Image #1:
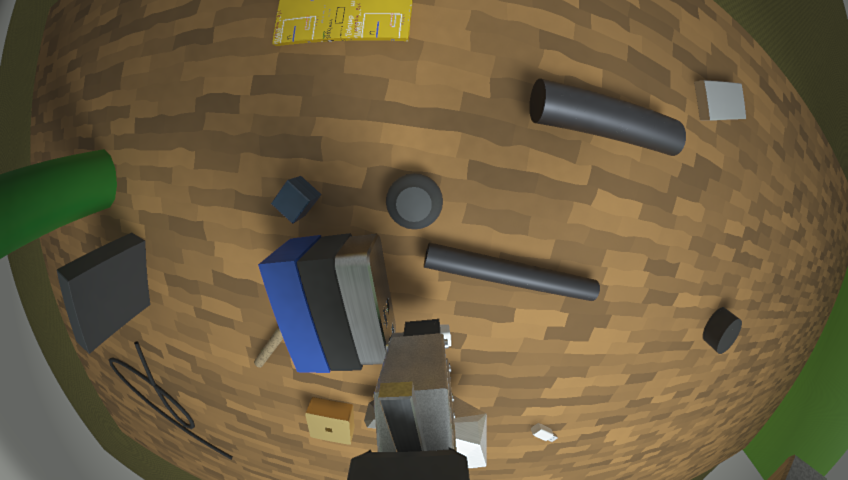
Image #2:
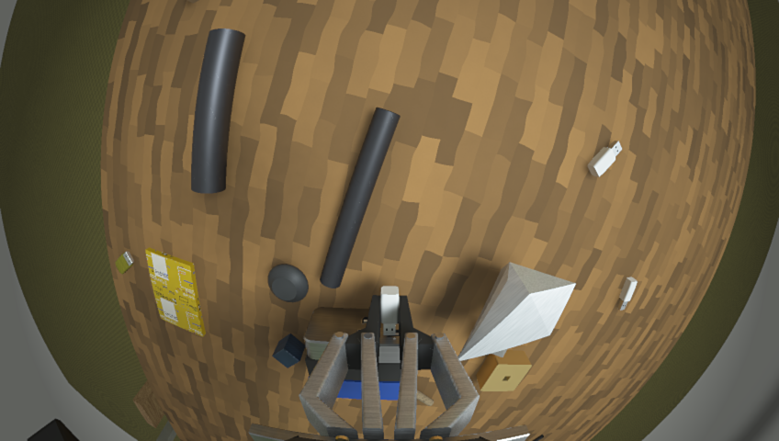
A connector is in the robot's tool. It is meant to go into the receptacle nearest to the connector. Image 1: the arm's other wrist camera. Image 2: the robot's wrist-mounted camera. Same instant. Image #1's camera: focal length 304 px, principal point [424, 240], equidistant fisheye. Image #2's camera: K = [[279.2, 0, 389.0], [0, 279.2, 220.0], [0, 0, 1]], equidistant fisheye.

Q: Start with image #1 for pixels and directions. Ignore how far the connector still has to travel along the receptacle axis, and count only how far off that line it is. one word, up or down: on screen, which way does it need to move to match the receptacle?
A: down

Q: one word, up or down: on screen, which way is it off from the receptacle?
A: up

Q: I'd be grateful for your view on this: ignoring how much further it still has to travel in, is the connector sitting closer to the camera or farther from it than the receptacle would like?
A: closer
